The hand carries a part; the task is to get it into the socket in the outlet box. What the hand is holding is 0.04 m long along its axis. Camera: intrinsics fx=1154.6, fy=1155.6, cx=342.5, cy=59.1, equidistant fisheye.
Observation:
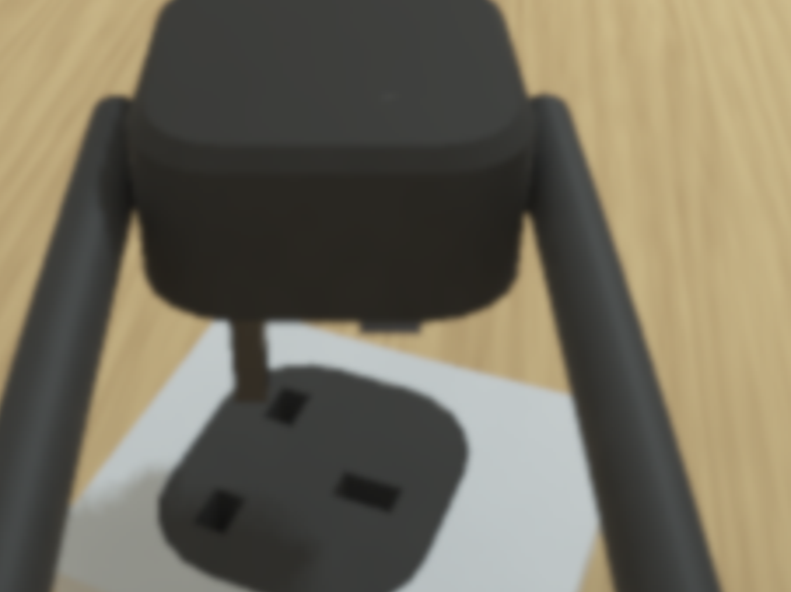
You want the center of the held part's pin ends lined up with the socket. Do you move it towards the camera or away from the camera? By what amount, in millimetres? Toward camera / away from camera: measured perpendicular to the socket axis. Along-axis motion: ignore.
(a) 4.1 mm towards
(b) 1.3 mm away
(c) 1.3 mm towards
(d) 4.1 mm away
a
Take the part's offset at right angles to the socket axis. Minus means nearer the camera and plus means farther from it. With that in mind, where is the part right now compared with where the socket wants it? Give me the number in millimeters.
+4.1 mm
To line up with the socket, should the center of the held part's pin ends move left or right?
left
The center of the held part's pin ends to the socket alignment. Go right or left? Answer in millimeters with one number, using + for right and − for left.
-2.1
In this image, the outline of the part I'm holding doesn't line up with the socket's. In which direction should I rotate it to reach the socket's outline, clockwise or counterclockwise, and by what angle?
Clockwise, 23°.
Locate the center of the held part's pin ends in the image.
(331, 326)
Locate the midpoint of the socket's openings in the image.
(316, 476)
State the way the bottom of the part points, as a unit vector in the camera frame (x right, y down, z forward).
[0.00, 0.88, 0.48]
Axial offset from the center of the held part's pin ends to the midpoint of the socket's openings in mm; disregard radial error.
24.6 mm
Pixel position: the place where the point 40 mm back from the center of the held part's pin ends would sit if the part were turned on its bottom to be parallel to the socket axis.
(330, 50)
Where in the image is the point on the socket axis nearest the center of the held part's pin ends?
(314, 348)
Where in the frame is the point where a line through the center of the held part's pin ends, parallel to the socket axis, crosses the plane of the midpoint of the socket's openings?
(331, 454)
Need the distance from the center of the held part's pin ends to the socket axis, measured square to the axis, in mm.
4.6 mm
